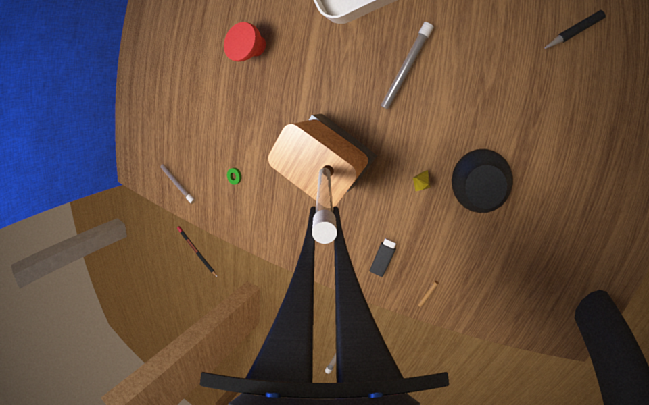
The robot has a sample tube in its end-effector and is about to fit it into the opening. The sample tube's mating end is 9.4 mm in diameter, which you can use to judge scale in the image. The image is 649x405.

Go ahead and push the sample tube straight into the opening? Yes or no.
No. Swing the sample tube's back end 19 degrees left, pivoting on its tip. Shift the sample tube 0.0006 m down in the image. Then push it straight in.
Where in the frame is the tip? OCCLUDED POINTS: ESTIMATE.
(324, 173)
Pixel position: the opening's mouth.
(328, 170)
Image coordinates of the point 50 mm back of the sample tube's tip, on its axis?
(324, 194)
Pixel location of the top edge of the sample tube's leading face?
(324, 168)
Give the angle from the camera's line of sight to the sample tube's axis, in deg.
15 degrees
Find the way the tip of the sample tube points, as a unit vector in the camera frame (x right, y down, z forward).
[0.00, -0.37, 0.93]
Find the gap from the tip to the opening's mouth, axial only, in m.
0.0098 m
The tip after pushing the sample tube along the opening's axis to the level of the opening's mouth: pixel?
(328, 170)
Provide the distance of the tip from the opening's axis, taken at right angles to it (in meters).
0.0006 m
